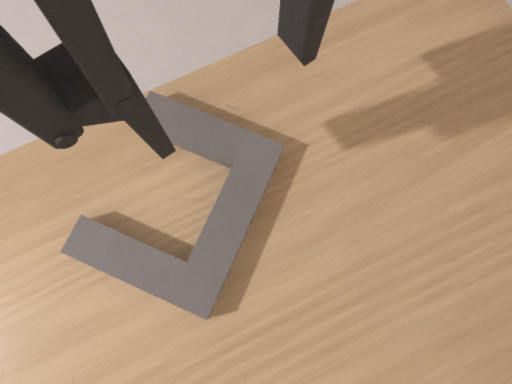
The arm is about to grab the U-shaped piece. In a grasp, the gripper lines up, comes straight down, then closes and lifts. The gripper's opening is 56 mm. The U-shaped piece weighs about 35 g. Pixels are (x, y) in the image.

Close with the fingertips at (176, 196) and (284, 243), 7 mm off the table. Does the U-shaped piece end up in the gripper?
Yes
